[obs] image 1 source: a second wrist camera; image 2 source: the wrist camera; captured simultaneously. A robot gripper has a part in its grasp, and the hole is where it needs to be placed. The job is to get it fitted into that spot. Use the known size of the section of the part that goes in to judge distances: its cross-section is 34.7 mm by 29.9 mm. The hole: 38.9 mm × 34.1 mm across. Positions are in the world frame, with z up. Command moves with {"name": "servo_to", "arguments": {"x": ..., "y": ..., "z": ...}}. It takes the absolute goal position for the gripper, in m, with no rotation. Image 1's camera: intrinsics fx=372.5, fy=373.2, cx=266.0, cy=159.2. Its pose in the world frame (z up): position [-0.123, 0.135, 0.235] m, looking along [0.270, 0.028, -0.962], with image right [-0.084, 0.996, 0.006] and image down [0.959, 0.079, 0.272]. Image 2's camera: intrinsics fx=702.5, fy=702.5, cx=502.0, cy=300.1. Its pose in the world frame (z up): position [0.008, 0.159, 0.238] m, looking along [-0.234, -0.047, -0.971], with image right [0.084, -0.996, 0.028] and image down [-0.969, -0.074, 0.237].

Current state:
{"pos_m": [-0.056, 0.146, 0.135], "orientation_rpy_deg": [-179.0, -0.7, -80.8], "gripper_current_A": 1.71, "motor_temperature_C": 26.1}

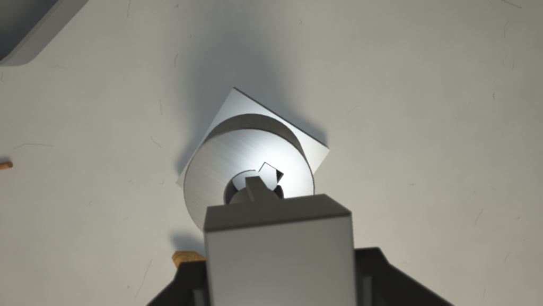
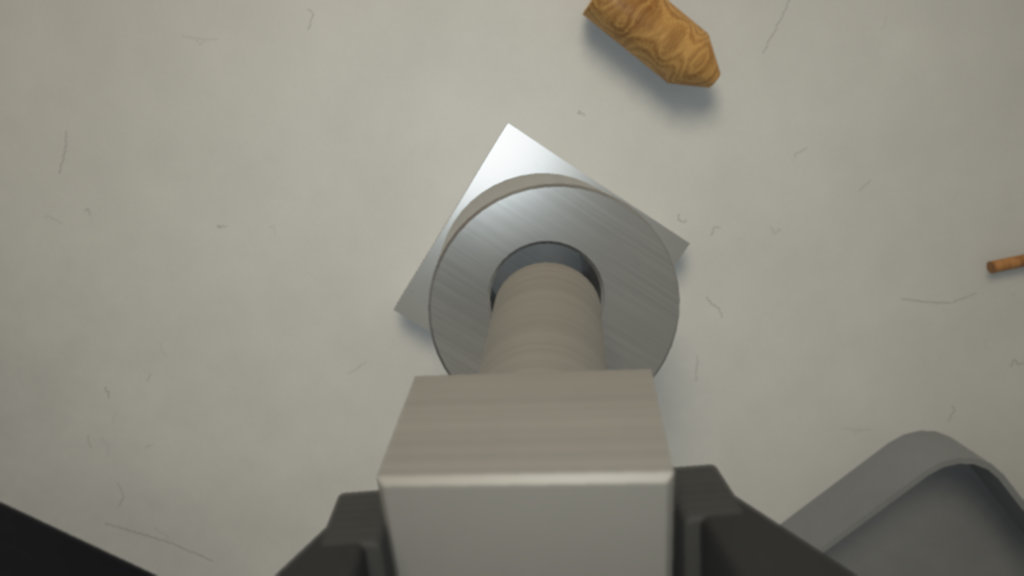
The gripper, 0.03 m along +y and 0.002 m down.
{"name": "servo_to", "arguments": {"x": -0.056, "y": 0.176, "z": 0.133}}
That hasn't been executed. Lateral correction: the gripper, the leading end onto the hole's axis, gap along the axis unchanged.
{"name": "servo_to", "arguments": {"x": -0.057, "y": 0.145, "z": 0.135}}
